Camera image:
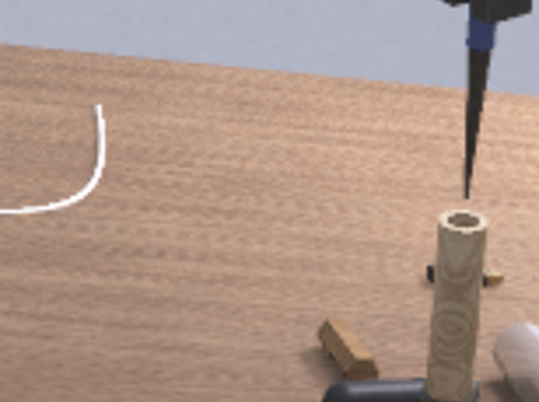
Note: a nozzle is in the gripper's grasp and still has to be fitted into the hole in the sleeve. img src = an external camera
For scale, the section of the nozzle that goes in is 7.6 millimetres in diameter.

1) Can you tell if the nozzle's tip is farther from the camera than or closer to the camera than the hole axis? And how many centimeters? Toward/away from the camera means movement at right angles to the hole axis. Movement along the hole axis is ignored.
Hard to tell from this view: somewhere between 1.0 cm closer and 0.1 cm farther. A closer look or another angle would help.

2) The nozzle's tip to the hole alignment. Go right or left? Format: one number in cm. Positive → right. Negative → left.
0.0
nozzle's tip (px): [465, 198]
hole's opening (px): [463, 220]
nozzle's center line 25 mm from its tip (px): [472, 127]
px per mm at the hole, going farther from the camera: 1.3
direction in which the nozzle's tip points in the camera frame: [-0.07, 0.89, 0.45]
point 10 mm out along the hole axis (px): [466, 192]
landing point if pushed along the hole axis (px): [463, 222]
